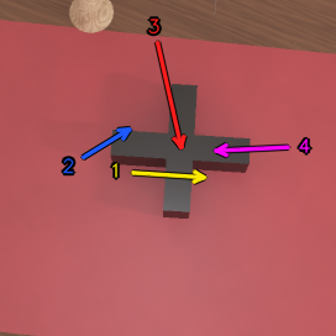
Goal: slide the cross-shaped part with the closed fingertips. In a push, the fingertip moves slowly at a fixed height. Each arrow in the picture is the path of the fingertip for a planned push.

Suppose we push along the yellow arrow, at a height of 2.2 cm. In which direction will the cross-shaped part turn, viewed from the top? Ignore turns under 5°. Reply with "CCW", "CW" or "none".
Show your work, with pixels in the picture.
The push goes from (133, 172) to (204, 177).
In the picture, it goes mostly right.
The center of mass is at (180, 151).
The push's line passes below the center of mass.
Pushing right, below the center of mass, turns it counterclockwise.
Answer: CCW
